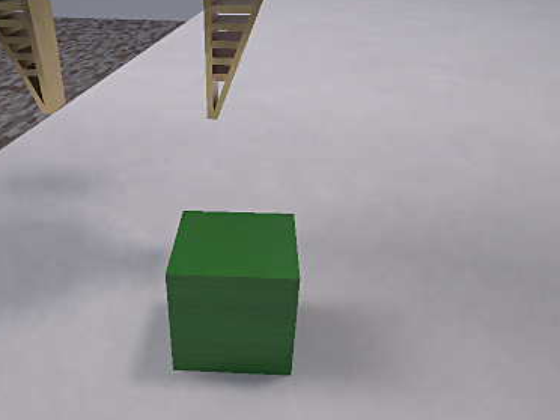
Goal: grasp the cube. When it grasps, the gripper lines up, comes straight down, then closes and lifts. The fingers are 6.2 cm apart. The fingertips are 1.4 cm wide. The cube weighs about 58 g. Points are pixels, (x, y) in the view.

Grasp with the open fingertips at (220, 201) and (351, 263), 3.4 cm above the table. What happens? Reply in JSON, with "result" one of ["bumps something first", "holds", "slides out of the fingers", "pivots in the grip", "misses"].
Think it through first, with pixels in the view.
Way in: clear.
The fingers overlap it by 0.7 cm from their tips.
They meet a corner or a slope.
That's too steep for friction to hold.
Answer: {"result": "slides out of the fingers"}
